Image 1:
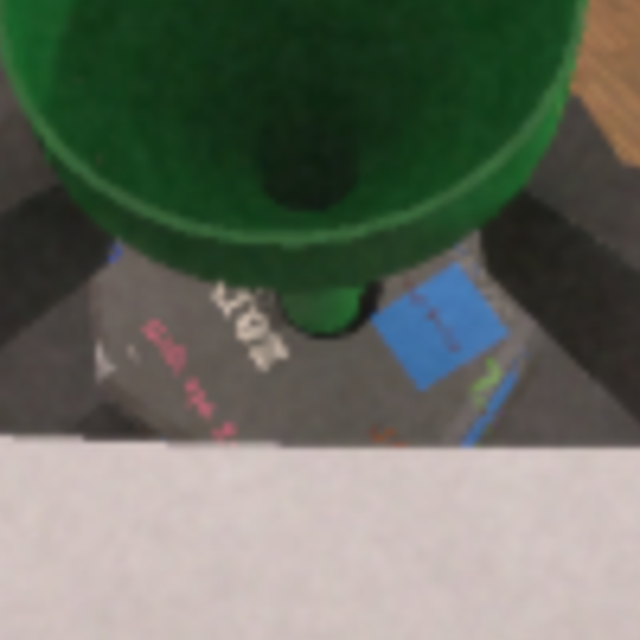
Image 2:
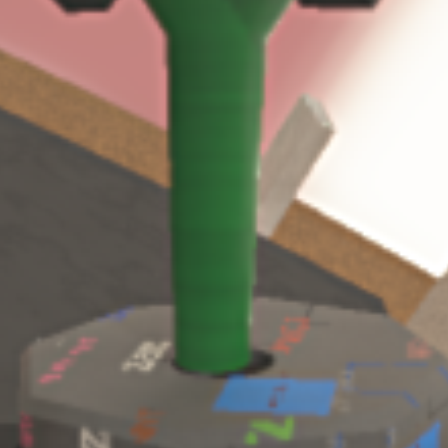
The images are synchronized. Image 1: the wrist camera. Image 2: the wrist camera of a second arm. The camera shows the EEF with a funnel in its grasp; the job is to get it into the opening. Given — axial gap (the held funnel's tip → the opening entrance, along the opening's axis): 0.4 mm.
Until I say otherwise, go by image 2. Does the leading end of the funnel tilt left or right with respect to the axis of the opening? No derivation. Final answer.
Left
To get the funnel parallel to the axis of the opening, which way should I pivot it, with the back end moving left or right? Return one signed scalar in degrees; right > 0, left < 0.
-2
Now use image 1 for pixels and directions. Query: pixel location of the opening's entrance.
(328, 288)
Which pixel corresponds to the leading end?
(320, 296)
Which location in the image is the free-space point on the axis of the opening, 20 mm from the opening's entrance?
(313, 226)
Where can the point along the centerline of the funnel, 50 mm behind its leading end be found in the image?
(302, 114)
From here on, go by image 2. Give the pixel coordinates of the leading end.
(212, 359)
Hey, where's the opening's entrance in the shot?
(223, 361)
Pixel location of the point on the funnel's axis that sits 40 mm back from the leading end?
(216, 31)
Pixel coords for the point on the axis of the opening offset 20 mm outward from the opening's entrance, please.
(220, 202)
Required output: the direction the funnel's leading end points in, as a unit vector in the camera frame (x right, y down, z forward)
[-0.03, 0.90, 0.43]
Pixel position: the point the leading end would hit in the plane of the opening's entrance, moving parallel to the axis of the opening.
(212, 362)
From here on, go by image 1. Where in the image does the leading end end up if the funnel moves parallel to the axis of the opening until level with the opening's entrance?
(320, 297)
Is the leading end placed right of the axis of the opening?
No
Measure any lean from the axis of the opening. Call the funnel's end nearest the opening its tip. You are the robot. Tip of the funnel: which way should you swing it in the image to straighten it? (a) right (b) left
a
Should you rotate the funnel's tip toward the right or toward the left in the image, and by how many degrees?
Toward the right, 3°
